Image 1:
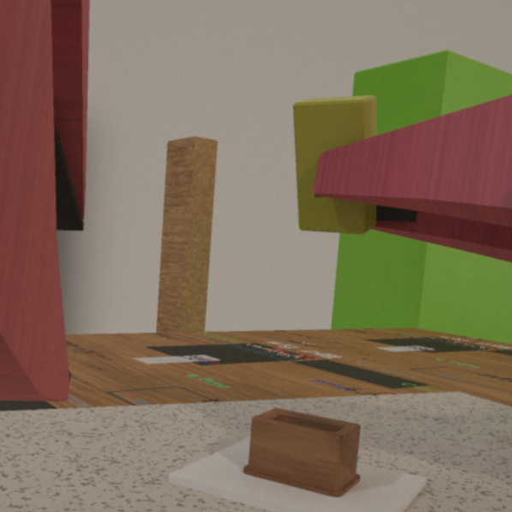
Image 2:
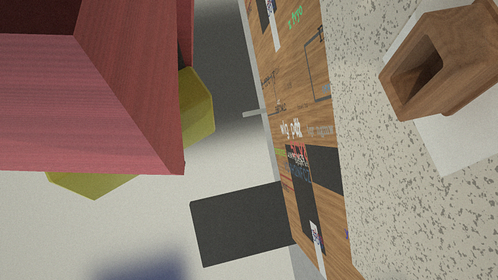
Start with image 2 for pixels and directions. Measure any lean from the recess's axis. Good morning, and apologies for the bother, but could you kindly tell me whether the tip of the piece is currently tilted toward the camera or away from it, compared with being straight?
Away
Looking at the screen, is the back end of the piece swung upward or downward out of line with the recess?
downward
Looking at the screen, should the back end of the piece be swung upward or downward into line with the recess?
upward
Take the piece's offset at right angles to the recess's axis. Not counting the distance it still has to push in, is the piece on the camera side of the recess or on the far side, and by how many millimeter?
On the camera side, 3 mm.
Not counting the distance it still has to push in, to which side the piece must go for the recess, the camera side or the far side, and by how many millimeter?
To the far side, 3 mm.
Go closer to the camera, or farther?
Farther.
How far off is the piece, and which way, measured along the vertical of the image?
5 mm toward the top
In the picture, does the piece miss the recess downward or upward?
It misses upward in the picture.
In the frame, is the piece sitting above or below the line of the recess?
Above
